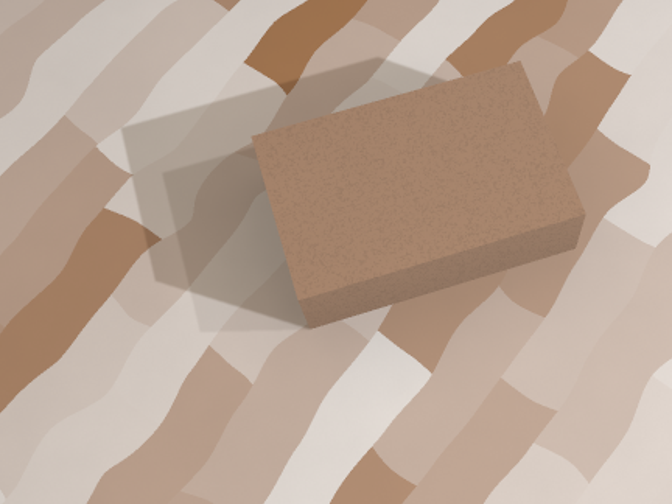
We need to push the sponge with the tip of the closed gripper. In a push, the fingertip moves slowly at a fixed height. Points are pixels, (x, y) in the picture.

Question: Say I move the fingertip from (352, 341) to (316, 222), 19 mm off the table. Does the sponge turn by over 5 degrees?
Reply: Yes.
